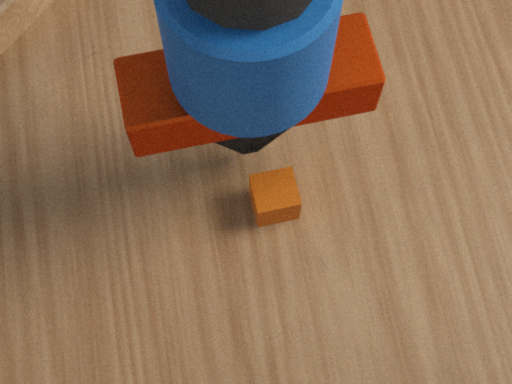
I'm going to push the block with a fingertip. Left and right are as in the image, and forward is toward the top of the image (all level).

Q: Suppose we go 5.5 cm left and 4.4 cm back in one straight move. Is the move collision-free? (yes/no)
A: yes
